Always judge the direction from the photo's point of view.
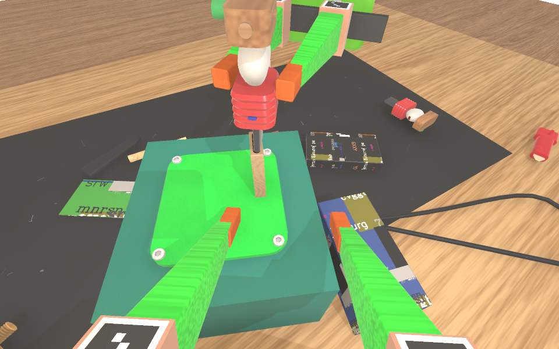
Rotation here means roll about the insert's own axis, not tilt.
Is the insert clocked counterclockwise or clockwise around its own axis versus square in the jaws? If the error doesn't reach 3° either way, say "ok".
counterclockwise
